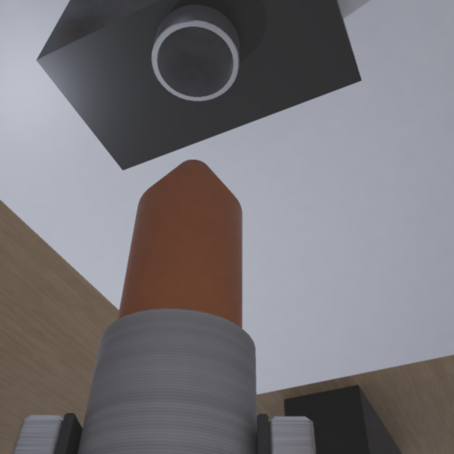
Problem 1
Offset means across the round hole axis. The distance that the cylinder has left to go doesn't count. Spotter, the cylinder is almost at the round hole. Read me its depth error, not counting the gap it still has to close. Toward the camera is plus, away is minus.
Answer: +1.7 mm
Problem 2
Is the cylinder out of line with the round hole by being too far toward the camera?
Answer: Yes
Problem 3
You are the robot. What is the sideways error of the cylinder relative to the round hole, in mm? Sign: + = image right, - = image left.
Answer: +3.8 mm
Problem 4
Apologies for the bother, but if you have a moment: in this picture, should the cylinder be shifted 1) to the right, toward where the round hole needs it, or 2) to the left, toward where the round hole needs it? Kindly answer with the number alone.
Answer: 2
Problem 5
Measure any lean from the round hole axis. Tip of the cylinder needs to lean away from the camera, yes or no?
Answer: Yes
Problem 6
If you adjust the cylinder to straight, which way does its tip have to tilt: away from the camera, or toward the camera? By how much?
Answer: Away from the camera, 3 degrees
